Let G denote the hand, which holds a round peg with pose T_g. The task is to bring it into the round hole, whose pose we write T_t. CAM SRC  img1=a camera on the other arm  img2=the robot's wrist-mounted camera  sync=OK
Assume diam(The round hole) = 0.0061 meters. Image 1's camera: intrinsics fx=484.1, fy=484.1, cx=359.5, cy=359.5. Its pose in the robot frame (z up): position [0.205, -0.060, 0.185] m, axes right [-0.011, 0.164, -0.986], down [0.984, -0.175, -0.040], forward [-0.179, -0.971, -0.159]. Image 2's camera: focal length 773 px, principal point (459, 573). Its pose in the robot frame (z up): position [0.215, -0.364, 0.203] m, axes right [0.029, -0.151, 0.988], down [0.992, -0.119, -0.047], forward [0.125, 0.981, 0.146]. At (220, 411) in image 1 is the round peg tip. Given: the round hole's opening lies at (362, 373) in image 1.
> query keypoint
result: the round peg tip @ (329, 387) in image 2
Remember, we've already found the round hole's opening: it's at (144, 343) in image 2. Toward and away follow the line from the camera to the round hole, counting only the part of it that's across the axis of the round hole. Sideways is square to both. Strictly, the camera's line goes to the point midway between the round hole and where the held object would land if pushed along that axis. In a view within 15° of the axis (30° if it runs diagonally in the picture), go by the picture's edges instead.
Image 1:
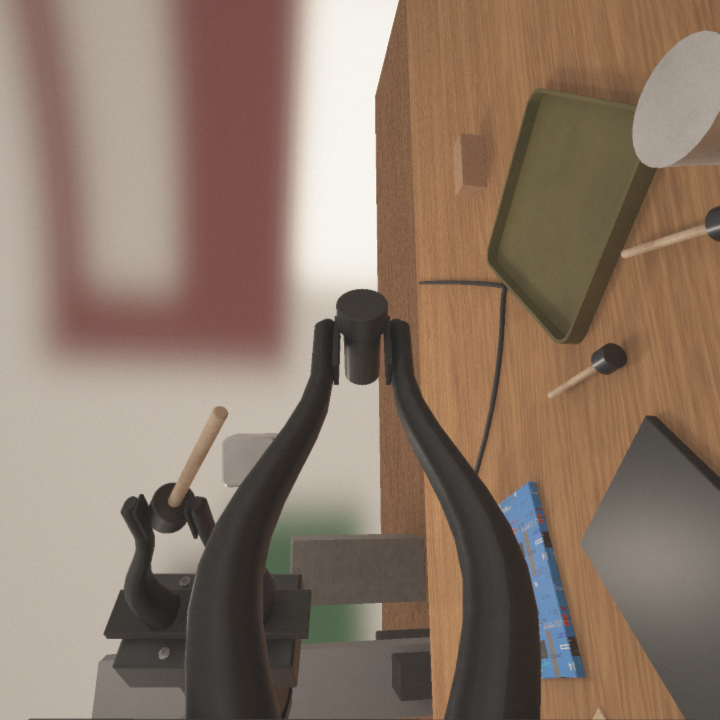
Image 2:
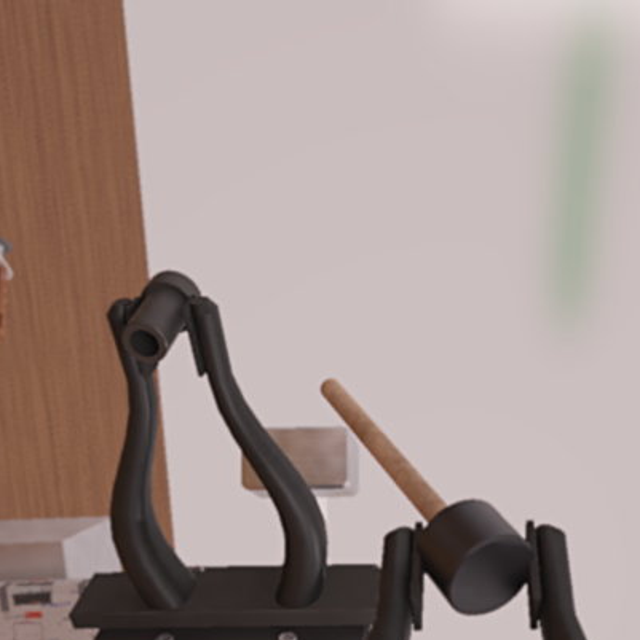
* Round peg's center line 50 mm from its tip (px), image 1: (179, 492)
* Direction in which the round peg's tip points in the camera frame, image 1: [0.47, -0.62, -0.63]
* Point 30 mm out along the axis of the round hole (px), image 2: (93, 419)
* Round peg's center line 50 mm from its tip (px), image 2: (438, 515)
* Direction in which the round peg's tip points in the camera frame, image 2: [-0.47, -0.58, 0.67]
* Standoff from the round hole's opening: 8.6 mm
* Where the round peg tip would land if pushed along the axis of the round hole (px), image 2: (334, 367)
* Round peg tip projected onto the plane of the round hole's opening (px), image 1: (214, 390)
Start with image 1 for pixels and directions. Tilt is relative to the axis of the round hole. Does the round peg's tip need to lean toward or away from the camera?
It needs to lean away from the camera.
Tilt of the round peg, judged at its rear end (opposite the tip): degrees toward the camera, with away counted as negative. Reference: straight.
-8°
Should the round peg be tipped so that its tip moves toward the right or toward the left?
Its tip should move toward the left.
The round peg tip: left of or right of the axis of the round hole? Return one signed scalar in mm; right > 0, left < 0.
-39.6
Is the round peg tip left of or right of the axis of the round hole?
Left
